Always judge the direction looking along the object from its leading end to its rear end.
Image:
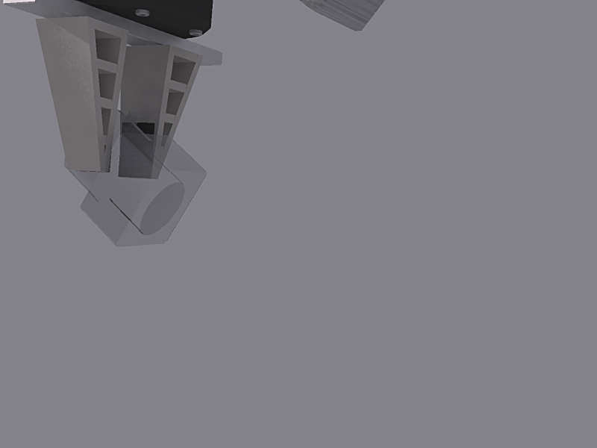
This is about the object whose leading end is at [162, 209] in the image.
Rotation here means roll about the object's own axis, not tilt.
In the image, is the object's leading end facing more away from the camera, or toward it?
toward

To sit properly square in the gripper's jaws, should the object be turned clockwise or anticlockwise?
clockwise
